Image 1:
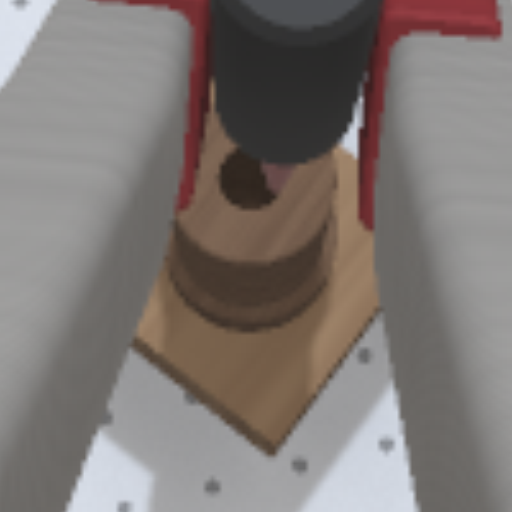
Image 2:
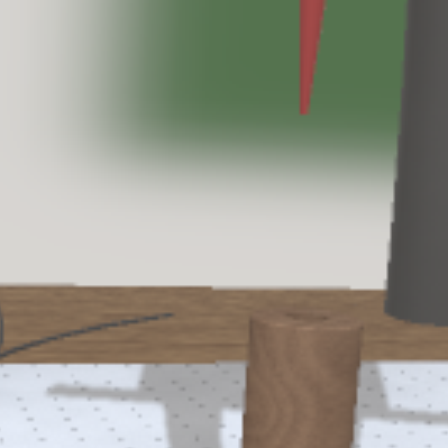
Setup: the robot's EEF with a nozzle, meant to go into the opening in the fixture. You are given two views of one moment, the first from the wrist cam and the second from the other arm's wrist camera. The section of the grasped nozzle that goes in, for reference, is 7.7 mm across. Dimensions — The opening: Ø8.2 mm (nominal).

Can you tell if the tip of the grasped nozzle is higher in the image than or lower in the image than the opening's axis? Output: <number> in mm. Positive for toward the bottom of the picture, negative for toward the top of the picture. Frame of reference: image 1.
8
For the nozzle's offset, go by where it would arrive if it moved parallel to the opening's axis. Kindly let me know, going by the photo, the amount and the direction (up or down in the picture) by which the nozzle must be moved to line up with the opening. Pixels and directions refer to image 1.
Up, 8 mm
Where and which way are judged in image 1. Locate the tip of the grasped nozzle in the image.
(276, 185)
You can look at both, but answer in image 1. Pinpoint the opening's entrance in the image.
(251, 177)
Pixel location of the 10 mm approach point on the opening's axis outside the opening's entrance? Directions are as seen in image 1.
(251, 161)
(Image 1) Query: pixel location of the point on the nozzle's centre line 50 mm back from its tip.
(289, 62)
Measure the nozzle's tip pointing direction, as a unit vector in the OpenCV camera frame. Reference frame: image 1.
[-0.01, 0.34, 0.94]
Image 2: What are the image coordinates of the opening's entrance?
(306, 317)
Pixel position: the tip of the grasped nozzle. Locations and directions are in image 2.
(303, 114)
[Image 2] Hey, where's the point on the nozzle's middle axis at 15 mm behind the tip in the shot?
(309, 34)
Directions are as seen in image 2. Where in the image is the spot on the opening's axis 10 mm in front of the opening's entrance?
(310, 265)
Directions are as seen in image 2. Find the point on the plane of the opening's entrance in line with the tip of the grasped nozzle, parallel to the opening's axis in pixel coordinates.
(288, 308)
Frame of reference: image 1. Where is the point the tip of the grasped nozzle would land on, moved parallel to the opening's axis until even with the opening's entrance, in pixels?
(270, 245)
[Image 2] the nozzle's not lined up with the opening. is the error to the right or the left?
to the left
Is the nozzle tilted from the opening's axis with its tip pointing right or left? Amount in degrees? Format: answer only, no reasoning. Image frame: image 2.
Right, 0.1 degrees
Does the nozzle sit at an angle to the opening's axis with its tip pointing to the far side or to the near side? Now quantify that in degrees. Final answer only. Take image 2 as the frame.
Far side, 0.4 degrees
